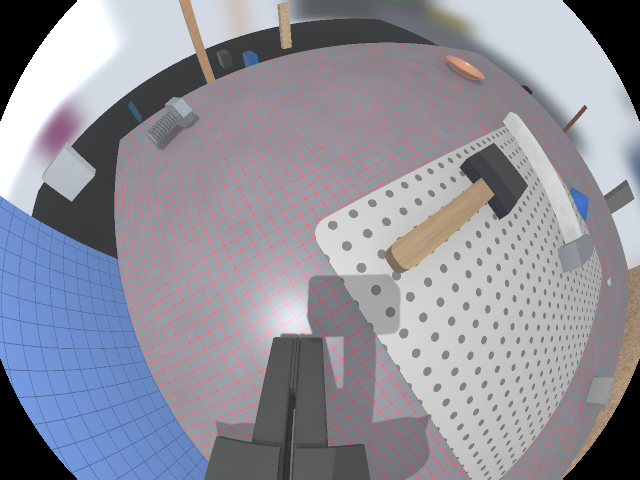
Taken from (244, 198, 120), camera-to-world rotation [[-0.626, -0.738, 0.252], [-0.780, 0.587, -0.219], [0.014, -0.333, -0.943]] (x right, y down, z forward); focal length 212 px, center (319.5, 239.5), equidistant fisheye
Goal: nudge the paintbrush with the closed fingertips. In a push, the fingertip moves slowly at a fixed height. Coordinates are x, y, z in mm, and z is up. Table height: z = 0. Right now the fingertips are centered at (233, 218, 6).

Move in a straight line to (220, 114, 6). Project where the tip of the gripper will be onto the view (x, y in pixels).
(442, 249)

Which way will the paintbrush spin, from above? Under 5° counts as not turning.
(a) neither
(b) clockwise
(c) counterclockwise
a

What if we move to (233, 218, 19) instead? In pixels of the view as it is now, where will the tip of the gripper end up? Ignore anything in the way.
(297, 355)
